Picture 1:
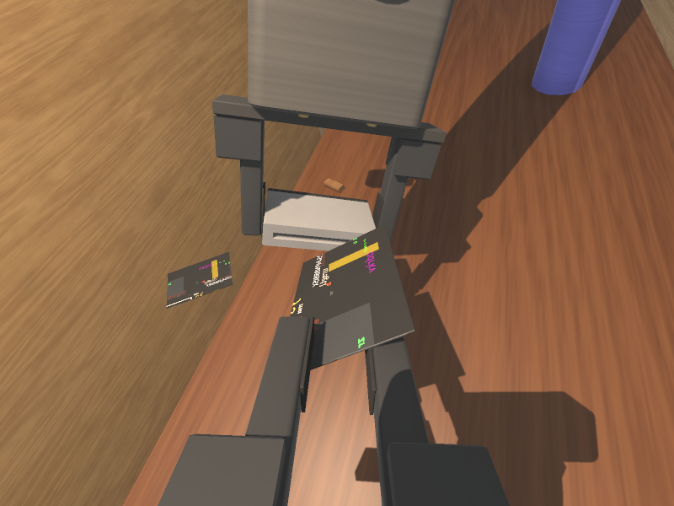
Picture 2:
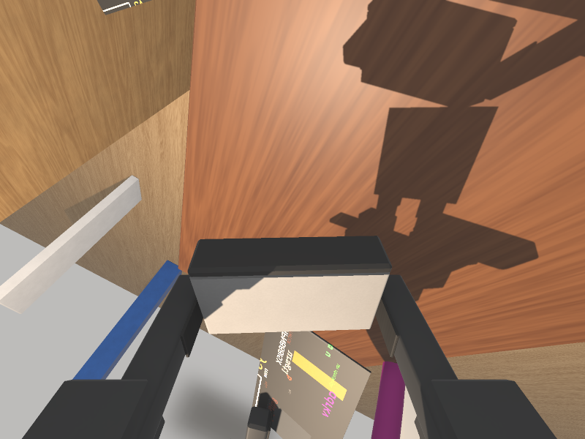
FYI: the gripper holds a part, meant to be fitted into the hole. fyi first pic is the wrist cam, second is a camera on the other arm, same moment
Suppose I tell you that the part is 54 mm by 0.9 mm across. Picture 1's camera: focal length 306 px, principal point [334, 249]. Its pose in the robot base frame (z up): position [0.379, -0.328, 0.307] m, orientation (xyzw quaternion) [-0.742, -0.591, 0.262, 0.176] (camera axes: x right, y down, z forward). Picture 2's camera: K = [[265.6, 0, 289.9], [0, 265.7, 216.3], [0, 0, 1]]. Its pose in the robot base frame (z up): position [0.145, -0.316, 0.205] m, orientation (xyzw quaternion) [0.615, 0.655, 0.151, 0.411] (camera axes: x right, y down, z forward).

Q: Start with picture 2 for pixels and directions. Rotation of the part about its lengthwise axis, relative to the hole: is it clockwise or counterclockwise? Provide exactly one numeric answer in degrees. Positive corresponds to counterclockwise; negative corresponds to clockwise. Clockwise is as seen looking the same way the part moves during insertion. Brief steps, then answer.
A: Across its tip, its midline runs from [272, 304] to [368, 370]
Matched to the hole, that would run from [259, 329] to [368, 338]
So it's rolled about 40° counterclockwise
=> 40
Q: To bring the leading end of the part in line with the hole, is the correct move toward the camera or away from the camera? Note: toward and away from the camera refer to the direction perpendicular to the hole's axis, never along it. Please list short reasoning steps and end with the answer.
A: Picture 2: tip at [315, 333], hole at [289, 313]
Picture 1: tip at [342, 244], hole at [320, 240]
Let g be the gap along the axis, d the offset away from picture 2's camera, and s the offset to the right in picture 2
s ≈ 12.2 mm
In picture 2 it looks 8.5 mm out along the axis: 0.54 g - 0.84 d + 0.08 s = 8.5
In picture 1 it looks 3.9 mm out along the axis: 0.65 g + 0.75 d + 0.08 s = 3.9
Solving: g = 8.5 mm, d = -3.5 mm
=> away
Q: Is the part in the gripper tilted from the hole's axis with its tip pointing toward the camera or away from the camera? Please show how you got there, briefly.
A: Tip at [315, 333]
50 mm back along its center line: [296, 402]
If it were straight, that would be at [309, 379]
The difference has a component of 25.5 px toward the camera
At about 2.04 px/mm, that's 25.5 / 2.04 = 12.5 mm
Its back end leans asin(12.5 / 50) = 14° that way, so its tip points away from the camera
=> away
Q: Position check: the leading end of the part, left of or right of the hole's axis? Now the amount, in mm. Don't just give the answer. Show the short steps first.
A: Tip at [315, 333], hole at [289, 313]
Gap along the axis ≈ 8.5 mm
Pushed straight in, it lands at [316, 323]
Its miss has a component of 27.6 px right
Scale that way ≈ 2.26 px/mm
Offset = 27.6 / 2.26 = 12.2 mm
=> 12.2 mm right
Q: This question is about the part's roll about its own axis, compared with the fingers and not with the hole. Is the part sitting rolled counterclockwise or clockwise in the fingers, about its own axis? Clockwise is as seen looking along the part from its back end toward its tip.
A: counterclockwise
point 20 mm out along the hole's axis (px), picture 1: [322, 263]
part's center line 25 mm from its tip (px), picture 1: [342, 266]
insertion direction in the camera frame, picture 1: [-0.09, -0.67, 0.73]
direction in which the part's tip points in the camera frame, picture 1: [0.03, -0.46, 0.89]
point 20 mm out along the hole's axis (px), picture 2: [289, 336]
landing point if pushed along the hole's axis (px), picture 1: [341, 235]
